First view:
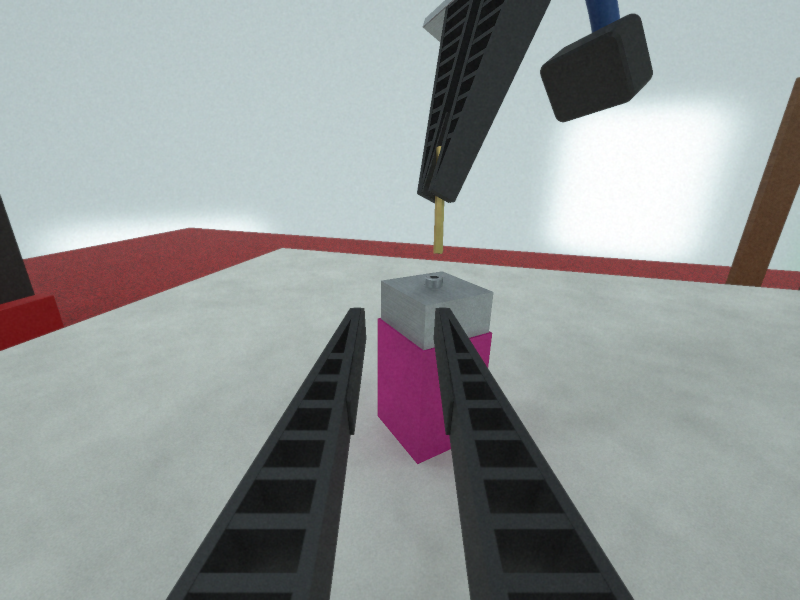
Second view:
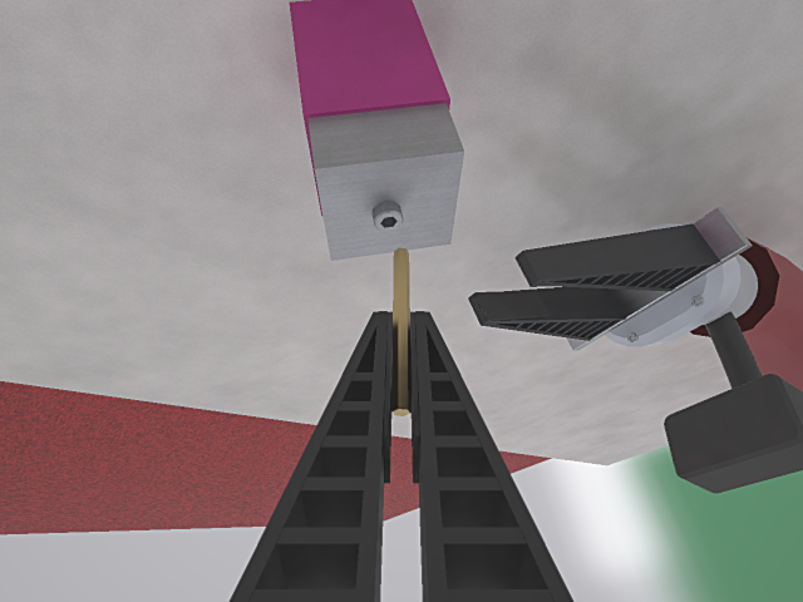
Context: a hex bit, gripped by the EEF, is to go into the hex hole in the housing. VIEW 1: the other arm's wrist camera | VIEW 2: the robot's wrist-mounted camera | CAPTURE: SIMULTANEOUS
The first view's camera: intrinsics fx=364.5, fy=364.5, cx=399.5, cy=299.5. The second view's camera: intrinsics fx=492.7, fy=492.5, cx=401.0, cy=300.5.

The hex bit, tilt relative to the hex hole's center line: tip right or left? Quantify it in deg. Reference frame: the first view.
1° right
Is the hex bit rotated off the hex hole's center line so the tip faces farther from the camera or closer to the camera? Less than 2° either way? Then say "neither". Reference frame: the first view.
closer
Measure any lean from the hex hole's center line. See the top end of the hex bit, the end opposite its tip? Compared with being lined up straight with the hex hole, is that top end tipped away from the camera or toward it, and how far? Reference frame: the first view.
Away from the camera, 12 degrees.
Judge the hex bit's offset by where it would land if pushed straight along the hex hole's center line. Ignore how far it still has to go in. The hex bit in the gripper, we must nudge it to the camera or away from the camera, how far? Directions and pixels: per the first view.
Away from the camera, 0.9 mm.
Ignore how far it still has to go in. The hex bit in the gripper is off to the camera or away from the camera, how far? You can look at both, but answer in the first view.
To the camera, 0.9 mm.
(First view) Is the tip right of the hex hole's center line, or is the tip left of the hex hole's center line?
right
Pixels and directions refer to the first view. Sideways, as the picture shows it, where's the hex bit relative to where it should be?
Too far right
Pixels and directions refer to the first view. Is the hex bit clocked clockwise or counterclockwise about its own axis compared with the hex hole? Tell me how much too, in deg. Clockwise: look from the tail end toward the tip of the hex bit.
11° clockwise
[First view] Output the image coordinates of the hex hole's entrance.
(434, 277)
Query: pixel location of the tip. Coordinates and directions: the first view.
(438, 253)
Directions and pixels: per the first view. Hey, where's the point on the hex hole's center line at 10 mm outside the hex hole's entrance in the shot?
(435, 255)
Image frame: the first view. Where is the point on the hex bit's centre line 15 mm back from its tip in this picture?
(439, 218)
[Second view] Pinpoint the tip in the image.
(401, 252)
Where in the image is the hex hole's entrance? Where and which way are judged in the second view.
(388, 222)
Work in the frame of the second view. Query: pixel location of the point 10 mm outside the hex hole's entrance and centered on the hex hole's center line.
(395, 251)
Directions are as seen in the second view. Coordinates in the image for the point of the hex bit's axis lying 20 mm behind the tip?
(401, 314)
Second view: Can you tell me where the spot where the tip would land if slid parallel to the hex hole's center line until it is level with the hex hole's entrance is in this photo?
(393, 220)
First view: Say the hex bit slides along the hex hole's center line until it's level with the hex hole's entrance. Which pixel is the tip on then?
(436, 277)
